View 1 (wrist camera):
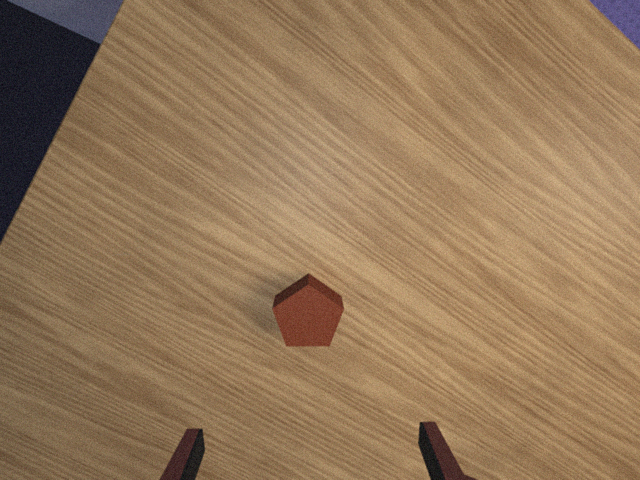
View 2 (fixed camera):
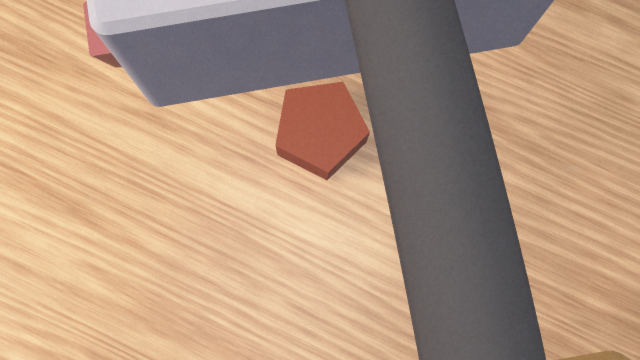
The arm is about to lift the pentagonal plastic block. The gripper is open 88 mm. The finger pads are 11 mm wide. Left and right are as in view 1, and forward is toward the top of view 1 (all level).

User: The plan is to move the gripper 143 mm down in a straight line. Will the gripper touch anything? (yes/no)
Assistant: yes
